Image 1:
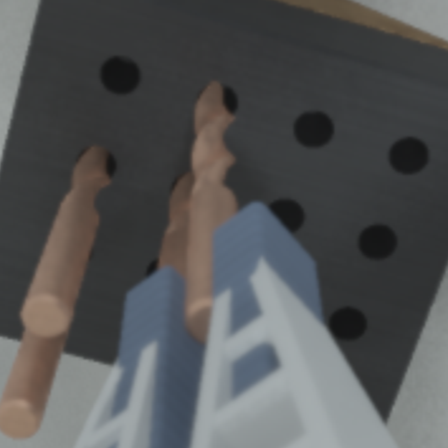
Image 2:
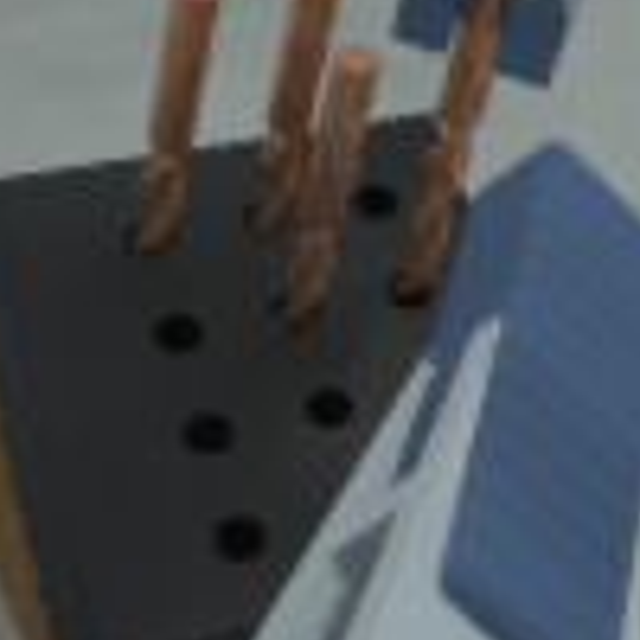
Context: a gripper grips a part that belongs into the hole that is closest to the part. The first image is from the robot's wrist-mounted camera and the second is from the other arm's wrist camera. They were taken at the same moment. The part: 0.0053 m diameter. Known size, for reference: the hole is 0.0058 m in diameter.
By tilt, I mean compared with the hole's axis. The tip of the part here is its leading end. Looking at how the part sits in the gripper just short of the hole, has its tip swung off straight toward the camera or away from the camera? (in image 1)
Its tip has swung 1.9° toward the camera.
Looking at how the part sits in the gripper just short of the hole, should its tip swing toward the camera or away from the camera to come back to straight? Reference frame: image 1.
Its tip should swing 1.9° away from the camera.
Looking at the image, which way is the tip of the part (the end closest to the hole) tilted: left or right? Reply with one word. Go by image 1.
left
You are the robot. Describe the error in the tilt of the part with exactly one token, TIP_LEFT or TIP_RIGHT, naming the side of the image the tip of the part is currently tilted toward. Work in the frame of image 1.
TIP_LEFT
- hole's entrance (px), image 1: (217, 102)
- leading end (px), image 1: (214, 99)
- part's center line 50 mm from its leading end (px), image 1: (212, 277)
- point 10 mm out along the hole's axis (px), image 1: (214, 127)
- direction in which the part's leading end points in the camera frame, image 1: [0.00, -0.38, 0.92]
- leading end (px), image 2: (411, 285)
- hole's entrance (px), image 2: (409, 290)
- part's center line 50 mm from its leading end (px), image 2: (486, 18)
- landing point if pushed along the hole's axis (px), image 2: (411, 286)
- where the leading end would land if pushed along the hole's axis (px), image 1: (214, 98)
